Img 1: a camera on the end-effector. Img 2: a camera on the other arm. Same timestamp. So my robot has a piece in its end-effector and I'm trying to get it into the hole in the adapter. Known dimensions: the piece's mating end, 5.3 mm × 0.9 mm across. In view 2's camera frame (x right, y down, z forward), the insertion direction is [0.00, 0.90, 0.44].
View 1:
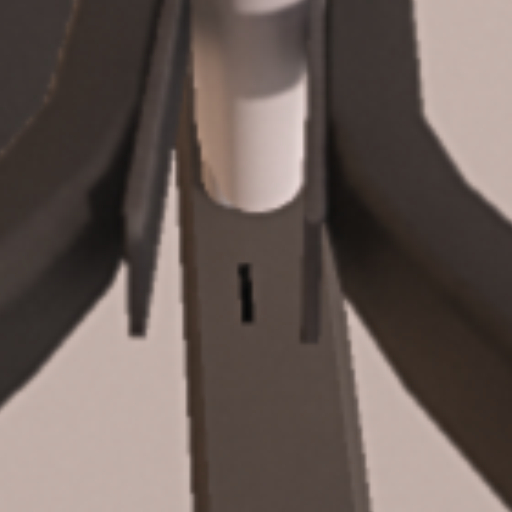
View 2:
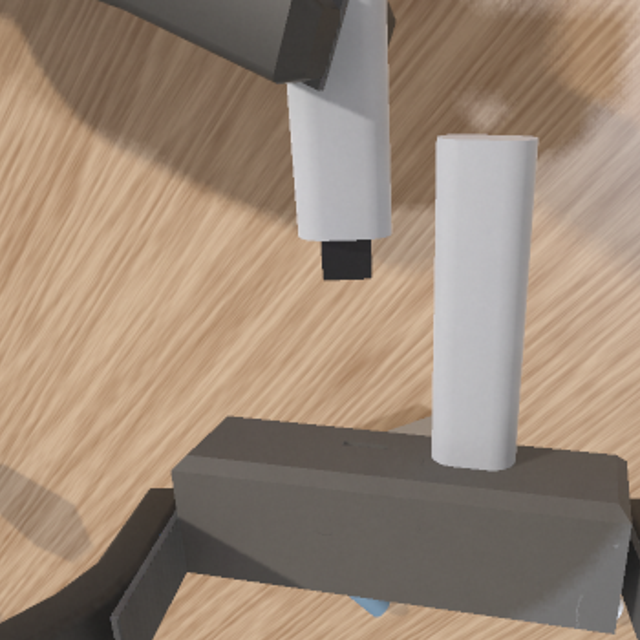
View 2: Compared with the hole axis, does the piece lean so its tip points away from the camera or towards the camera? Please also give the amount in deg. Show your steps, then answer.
If it were straight, the piece would be seen about 76° from end-on
It's seen about 75° from end-on
Its rear end leans 76 - 75 = 1° towards the camera, so its tip points away from the camera
So: Away, 1°
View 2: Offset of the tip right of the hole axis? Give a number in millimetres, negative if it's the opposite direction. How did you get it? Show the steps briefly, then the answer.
Tip at (347, 278), hole at (365, 445)
Gap along the axis ≈ 20.3 mm
Pushed straight in, it lands at (353, 445)
Its miss has a component of 11.6 px left
Scale that way ≈ 8.34 px/mm
Offset = 11.6 / 8.34 = 1.4 mm
So: -1.4
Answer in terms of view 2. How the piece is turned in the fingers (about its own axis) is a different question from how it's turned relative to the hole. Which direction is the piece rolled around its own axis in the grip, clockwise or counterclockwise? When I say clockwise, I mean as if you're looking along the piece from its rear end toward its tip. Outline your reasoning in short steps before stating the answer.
Across its tip, its midline runs from (323, 279) to (372, 277)
Square in the fingers, that would run from (325, 276) to (370, 280)
So it's rolled about 26° counterclockwise
So: Counterclockwise
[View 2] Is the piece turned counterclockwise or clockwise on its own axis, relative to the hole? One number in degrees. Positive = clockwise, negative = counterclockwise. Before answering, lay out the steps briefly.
Across its tip, its midline runs from (323, 279) to (372, 277)
Matched to the hole, that would run from (324, 277) to (371, 280)
So it's rolled about 19° counterclockwise
So: -19
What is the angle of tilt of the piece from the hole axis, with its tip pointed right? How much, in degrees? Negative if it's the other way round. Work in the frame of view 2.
1
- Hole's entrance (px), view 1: (246, 292)
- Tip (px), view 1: (249, 185)
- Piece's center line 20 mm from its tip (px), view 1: (248, 33)
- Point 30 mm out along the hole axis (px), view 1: (238, 100)
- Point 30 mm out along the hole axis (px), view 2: (358, 185)
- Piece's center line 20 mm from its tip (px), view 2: (337, 74)
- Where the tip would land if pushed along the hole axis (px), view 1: (253, 306)
